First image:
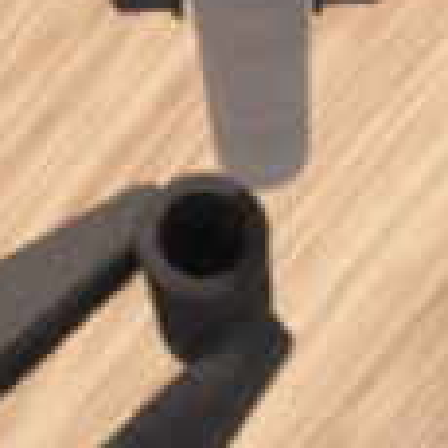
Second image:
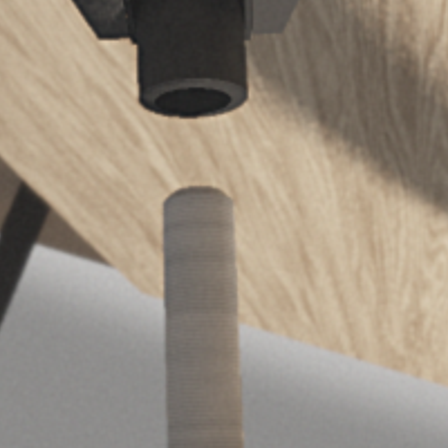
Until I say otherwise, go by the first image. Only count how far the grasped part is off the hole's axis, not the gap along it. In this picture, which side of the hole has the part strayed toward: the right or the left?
It has strayed toward the right.
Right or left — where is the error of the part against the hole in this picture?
Right
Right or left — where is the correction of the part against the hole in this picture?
Left
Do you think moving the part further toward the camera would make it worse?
No
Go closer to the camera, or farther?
Closer.
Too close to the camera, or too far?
Too far.
